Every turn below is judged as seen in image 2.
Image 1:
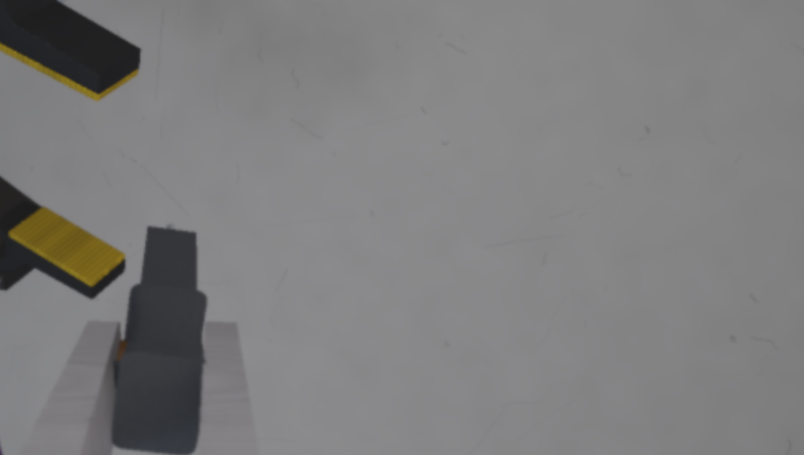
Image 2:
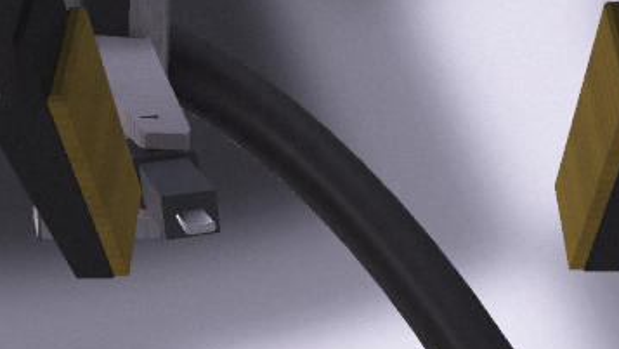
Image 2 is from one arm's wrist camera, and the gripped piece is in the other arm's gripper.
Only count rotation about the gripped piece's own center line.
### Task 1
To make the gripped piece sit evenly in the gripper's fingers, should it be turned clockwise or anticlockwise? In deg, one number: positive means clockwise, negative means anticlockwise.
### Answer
8.8
